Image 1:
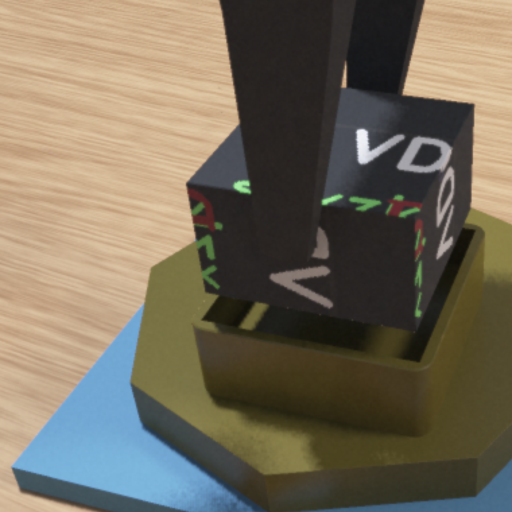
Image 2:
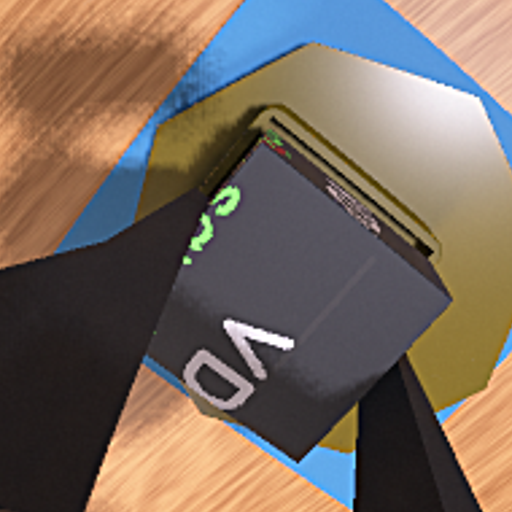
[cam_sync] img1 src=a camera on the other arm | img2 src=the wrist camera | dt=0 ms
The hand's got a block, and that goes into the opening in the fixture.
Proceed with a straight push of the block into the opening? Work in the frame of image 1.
Yes. It's lined up and straight, so slide it straight in.
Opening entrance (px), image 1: (346, 272)
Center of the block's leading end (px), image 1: (345, 249)
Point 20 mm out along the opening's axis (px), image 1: (341, 210)
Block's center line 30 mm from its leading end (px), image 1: (339, 149)
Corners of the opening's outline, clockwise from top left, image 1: (287, 200), (476, 229), (419, 362), (200, 320)
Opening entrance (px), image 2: (287, 264)
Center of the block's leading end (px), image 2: (284, 273)
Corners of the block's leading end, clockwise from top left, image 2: (269, 127), (429, 260), (299, 403), (143, 286)
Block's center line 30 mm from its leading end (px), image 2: (281, 312)
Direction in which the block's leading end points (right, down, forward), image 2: [-0.02, -0.32, 0.95]
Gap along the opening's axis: 8.1 mm
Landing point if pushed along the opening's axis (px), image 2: (285, 264)
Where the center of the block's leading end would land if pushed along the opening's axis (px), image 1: (346, 273)
